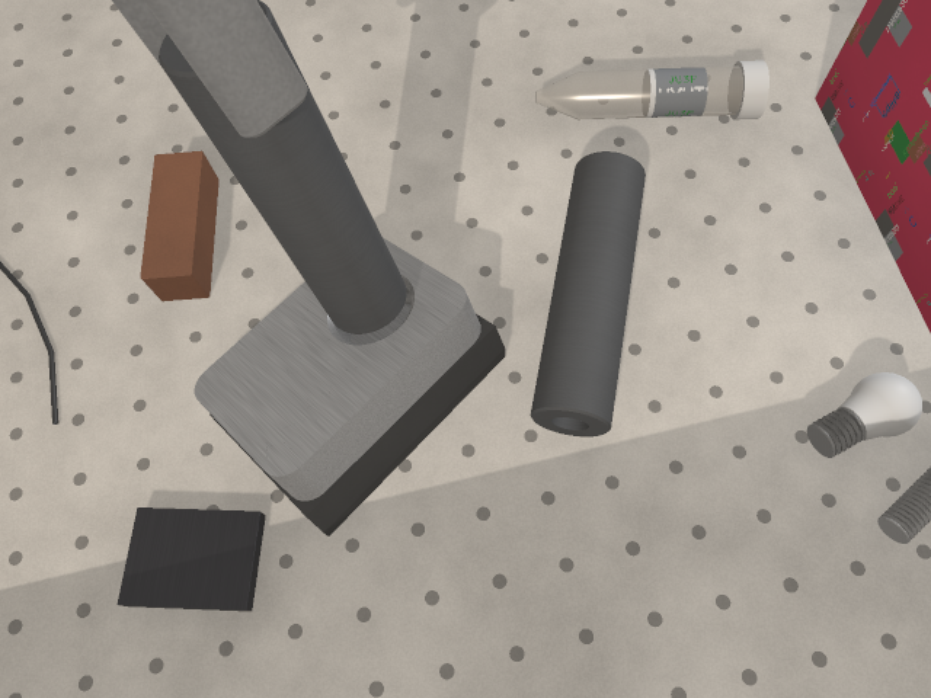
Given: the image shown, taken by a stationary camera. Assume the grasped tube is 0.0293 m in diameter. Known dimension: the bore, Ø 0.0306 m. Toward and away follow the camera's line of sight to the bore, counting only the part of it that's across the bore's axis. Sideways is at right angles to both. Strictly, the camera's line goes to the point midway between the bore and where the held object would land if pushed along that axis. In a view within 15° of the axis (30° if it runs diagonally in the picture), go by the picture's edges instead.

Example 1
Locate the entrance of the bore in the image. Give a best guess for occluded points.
(370, 306)
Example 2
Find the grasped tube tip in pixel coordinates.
(367, 299)
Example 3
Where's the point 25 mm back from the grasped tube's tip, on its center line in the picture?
(342, 255)
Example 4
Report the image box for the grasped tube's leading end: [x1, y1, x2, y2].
[328, 267, 406, 334]
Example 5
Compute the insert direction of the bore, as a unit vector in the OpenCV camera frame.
[0.28, 0.57, 0.77]
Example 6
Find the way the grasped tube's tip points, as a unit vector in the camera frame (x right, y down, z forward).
[0.23, 0.52, 0.82]
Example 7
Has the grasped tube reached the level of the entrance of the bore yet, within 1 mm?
no
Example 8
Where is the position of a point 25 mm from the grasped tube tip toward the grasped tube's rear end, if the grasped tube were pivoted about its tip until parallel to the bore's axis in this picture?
(338, 252)
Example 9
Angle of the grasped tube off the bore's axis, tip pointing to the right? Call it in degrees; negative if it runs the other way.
-1.0
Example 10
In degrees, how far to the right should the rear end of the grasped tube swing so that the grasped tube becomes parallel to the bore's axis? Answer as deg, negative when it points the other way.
-1.0
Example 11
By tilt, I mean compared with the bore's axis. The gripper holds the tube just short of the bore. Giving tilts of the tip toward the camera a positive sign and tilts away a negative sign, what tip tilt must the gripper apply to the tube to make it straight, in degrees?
+5.0°
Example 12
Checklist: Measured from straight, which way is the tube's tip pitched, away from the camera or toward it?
The tip is pitched 5.0° away from the camera.
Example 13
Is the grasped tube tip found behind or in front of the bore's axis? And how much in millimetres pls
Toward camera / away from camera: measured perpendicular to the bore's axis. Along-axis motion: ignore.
4.5 mm in front
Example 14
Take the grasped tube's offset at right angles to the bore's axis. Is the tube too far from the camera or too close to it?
Too close to the camera, by 4.5 mm.
